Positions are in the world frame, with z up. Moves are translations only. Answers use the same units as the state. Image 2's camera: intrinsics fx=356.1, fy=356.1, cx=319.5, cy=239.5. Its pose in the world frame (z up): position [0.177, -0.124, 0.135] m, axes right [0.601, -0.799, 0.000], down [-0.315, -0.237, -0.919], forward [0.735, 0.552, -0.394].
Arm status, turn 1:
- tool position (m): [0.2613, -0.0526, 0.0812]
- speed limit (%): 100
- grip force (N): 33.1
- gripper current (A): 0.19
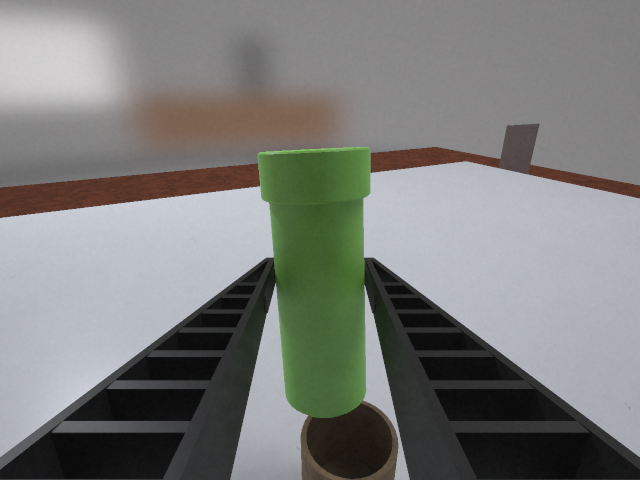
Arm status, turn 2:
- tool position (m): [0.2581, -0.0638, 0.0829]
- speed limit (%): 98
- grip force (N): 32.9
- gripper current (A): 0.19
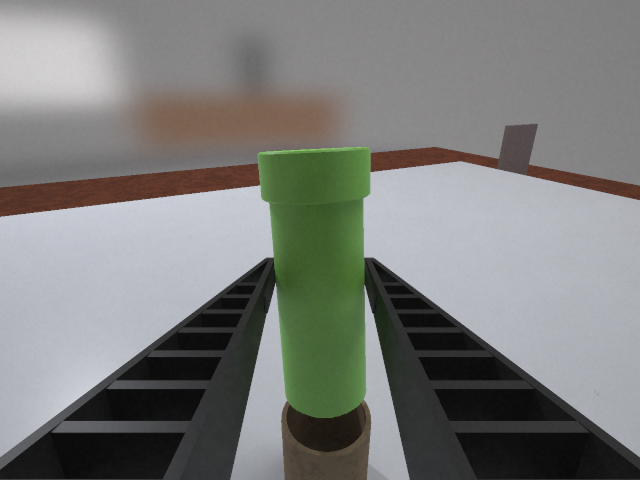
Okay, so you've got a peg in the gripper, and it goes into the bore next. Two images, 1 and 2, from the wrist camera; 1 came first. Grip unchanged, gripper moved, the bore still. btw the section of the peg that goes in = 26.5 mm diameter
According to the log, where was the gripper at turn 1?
[0.2613, -0.0526, 0.0812]
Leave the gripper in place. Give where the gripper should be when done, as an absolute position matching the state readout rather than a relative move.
[0.2581, -0.0638, 0.0829]
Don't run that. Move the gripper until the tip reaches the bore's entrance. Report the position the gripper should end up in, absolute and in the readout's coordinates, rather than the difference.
[0.2582, -0.0639, 0.0730]
